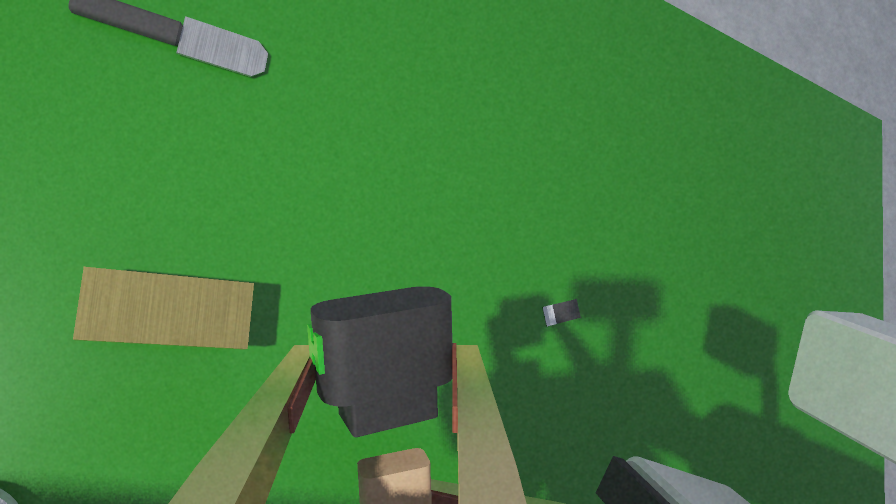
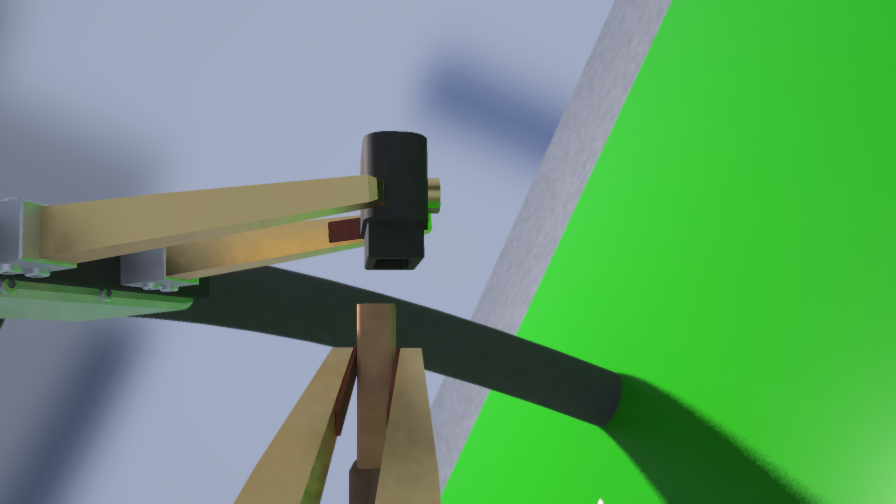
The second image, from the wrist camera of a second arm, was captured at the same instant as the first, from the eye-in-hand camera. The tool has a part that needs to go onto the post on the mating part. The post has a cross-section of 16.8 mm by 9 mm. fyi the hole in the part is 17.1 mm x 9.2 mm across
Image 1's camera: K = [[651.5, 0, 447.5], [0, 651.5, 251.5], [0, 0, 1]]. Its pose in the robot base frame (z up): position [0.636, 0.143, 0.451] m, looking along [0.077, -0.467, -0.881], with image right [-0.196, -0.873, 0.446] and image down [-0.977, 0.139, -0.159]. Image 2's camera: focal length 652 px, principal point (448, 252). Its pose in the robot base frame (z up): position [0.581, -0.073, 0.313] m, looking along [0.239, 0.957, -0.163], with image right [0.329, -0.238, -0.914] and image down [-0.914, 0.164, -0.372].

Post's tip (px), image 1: (393, 462)
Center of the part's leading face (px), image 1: (388, 415)
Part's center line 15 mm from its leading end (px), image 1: (385, 358)
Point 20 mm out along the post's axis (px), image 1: (389, 386)
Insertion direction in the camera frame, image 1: [0.02, 0.97, 0.25]
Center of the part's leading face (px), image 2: (392, 264)
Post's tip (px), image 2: (377, 306)
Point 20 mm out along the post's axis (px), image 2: (376, 227)
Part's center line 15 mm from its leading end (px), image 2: (392, 205)
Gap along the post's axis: 10.6 mm
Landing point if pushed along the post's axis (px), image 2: (393, 306)
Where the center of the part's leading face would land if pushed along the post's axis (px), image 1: (389, 454)
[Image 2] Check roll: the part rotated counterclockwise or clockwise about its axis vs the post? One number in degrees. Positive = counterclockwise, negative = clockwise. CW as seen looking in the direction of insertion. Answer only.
6
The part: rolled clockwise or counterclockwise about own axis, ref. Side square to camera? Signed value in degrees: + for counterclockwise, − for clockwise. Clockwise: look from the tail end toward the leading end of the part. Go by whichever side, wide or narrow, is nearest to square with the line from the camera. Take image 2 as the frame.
5
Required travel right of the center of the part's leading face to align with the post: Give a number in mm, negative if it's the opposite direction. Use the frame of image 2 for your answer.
-4.0
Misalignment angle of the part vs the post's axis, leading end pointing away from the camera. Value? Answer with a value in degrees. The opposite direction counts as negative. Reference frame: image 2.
0
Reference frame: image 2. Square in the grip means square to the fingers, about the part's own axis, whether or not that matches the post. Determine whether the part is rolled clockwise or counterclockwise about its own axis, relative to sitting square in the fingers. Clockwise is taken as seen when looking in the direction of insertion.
Counterclockwise
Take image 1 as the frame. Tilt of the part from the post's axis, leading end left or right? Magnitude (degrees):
0°
